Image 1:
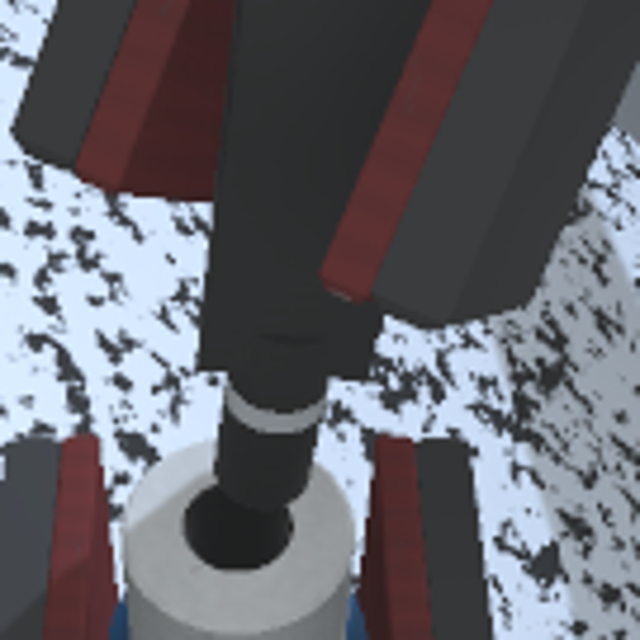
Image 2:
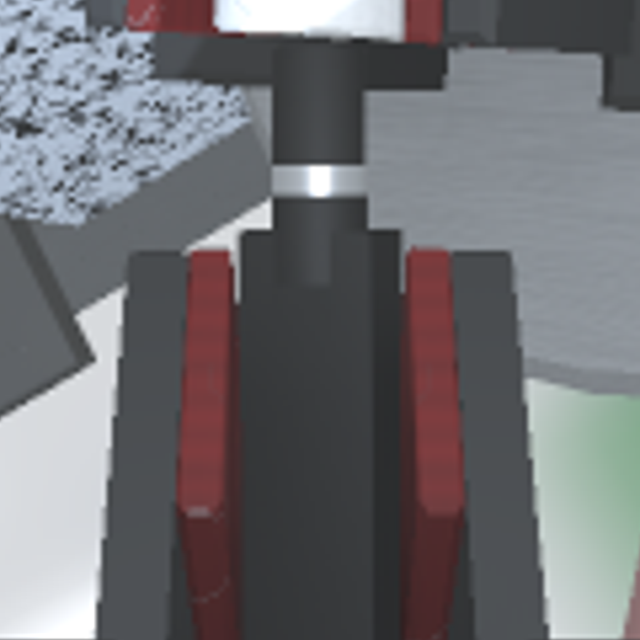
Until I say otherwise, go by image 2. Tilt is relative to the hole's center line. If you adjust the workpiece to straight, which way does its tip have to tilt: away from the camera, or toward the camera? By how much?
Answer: Toward the camera, 5.1 degrees
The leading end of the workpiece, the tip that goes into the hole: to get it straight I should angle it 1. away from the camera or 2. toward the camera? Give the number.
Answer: 2
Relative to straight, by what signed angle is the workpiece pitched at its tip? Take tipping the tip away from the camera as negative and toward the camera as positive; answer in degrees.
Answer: -5.1°
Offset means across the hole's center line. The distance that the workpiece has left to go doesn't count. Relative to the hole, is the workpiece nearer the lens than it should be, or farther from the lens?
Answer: Nearer
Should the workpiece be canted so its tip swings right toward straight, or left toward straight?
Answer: Right
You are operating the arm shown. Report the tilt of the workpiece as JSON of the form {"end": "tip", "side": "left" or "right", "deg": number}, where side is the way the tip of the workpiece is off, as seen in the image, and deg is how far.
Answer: {"end": "tip", "side": "left", "deg": 3.5}
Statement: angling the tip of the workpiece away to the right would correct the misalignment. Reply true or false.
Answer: true
